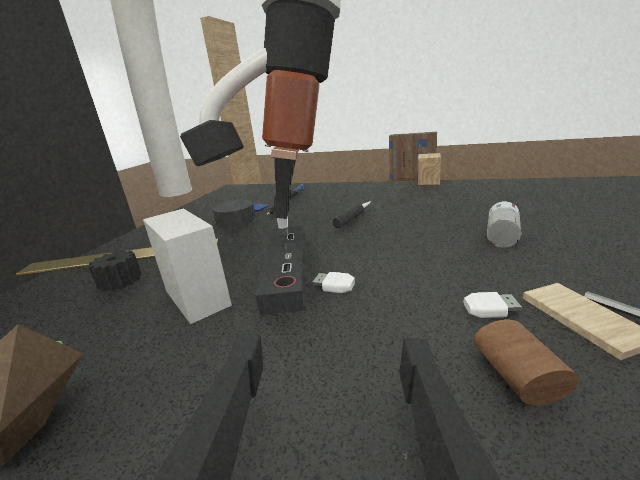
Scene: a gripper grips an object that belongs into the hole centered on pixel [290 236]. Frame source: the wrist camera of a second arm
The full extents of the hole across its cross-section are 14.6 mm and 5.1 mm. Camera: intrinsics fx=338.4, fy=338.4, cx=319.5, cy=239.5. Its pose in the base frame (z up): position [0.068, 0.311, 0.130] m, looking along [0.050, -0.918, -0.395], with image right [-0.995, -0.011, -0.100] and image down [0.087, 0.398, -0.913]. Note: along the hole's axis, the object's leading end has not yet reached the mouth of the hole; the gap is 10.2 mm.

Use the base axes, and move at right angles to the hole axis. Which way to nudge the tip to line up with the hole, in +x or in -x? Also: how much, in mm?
-x, 2.5 mm

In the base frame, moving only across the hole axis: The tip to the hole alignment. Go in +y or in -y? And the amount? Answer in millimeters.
Unclear from this view: probably between 18.0 mm -y and 8.0 mm -y. A closer look or another angle would help.

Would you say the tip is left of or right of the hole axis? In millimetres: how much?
left, 4.3 mm

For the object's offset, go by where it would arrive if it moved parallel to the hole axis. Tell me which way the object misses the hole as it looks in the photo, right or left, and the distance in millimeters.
Left, 4.3 millimeters

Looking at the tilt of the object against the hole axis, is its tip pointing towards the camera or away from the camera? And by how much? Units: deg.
away, 10°

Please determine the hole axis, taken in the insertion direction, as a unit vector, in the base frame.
[0.00, 0.00, -1.00]

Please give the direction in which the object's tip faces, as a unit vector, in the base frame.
[0.00, -0.18, -0.98]

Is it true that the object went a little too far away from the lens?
No

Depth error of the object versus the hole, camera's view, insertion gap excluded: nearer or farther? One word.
nearer

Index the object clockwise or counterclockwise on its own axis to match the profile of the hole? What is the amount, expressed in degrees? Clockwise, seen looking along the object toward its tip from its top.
Unclear from this view: somewhere between 27° clockwise and 4° counterclockwise. A closer look or another angle would help.

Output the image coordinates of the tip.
[285, 231]

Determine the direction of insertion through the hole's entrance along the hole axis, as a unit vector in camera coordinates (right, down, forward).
[0.10, 0.91, 0.39]

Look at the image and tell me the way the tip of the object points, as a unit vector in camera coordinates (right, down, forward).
[0.10, 0.83, 0.55]

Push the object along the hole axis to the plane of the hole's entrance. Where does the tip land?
[286, 241]

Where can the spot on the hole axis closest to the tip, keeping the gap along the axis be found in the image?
[289, 226]
